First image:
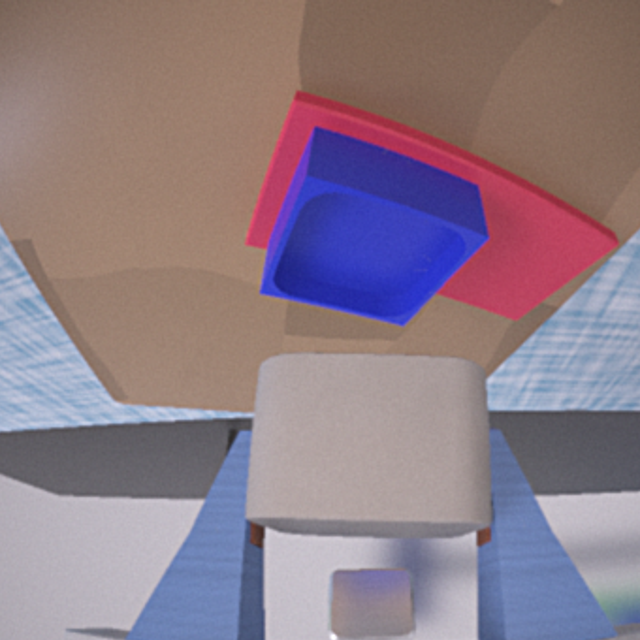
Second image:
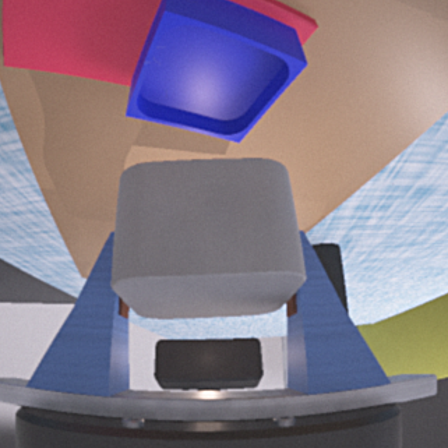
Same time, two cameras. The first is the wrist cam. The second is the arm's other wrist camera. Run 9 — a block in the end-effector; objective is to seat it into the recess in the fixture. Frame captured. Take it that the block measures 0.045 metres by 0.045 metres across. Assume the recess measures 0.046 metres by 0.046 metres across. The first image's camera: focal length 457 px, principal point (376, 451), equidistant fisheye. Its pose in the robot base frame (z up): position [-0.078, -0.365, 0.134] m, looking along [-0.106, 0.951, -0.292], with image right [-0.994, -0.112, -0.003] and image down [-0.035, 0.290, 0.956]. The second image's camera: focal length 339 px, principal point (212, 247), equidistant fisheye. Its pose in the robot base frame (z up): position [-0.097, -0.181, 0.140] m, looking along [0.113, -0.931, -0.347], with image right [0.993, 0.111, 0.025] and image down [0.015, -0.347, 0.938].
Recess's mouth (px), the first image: (364, 264)
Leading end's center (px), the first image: (372, 397)
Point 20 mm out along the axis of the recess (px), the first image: (363, 322)
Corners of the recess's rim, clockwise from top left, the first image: (311, 183), (479, 240), (401, 322), (267, 291)
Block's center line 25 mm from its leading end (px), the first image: (369, 508)
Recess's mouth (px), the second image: (209, 88)
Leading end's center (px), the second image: (204, 204)
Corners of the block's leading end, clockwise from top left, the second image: (112, 163), (294, 156), (267, 233), (143, 238)
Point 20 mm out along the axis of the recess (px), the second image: (211, 130)
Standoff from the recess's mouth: 43.9 mm
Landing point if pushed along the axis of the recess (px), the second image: (203, 99)
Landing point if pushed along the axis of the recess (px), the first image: (373, 250)
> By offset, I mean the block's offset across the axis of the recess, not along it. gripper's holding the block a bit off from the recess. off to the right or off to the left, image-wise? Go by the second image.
to the left
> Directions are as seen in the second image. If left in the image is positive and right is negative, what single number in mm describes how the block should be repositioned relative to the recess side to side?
-2.5 mm
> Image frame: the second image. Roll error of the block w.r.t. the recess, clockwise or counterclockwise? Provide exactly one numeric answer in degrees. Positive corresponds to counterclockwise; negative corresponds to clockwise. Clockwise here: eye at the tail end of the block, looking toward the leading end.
23
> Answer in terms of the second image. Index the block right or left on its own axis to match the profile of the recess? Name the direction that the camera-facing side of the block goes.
Right
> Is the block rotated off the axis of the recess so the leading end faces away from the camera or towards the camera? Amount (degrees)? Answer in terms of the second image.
Away, 3 deg
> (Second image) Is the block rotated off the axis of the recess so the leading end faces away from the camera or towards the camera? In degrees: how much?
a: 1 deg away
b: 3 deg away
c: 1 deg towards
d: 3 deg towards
b
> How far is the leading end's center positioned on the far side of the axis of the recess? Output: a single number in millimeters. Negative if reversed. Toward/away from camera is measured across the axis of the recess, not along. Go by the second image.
5.8
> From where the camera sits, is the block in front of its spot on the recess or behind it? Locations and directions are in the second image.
behind
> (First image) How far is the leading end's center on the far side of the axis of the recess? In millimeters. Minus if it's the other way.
-5.8
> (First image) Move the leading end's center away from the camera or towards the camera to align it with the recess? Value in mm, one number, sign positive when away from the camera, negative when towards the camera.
5.8
